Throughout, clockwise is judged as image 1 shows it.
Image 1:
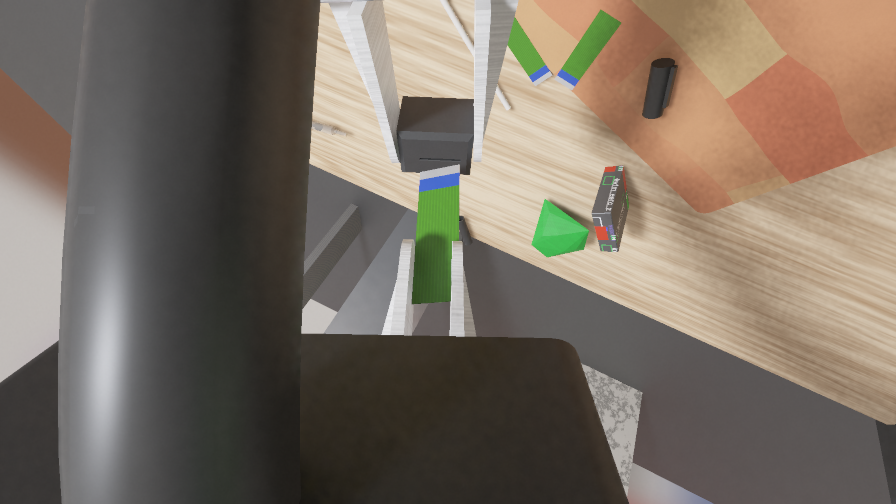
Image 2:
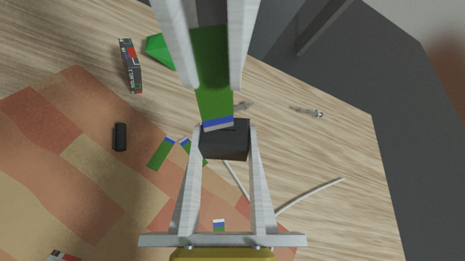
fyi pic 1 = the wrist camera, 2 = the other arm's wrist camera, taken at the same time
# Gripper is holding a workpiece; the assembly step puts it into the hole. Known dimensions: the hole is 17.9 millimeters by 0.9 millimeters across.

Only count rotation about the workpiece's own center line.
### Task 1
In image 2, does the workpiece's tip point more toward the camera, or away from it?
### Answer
away

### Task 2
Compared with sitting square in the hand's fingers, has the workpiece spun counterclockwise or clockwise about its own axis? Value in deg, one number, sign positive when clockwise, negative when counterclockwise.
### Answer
-19

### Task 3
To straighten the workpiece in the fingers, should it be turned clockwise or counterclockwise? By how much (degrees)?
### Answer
clockwise, 19 degrees
